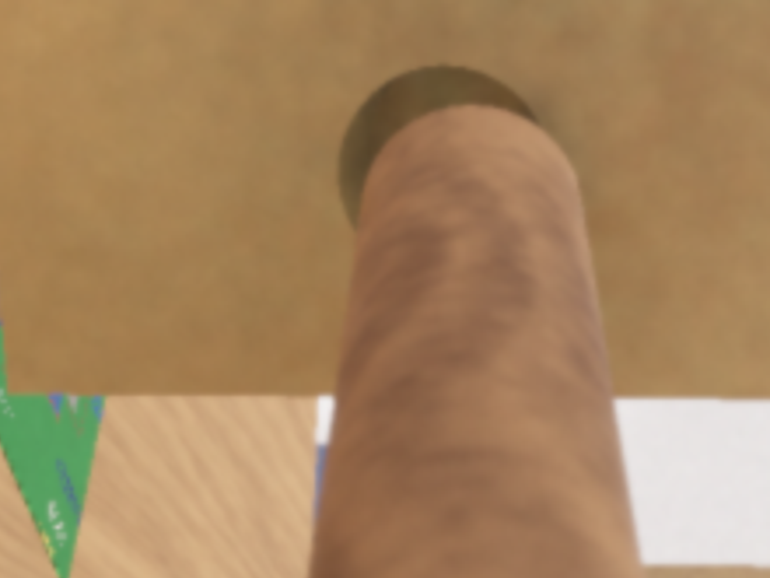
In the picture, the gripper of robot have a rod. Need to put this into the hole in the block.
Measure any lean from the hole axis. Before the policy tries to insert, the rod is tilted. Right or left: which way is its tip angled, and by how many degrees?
Left, 3 degrees

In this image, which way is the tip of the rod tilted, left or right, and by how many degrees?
Left, 3 degrees

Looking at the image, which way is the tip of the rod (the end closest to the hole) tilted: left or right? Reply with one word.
left

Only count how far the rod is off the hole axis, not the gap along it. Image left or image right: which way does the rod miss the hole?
Image right

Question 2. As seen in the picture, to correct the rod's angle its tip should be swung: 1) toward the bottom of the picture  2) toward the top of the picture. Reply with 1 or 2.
1

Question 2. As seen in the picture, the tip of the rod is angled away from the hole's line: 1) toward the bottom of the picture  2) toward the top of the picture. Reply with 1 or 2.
2

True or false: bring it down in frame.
False

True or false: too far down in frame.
True

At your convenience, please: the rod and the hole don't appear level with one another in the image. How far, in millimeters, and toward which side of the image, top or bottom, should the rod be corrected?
Toward the top, 2.5 mm
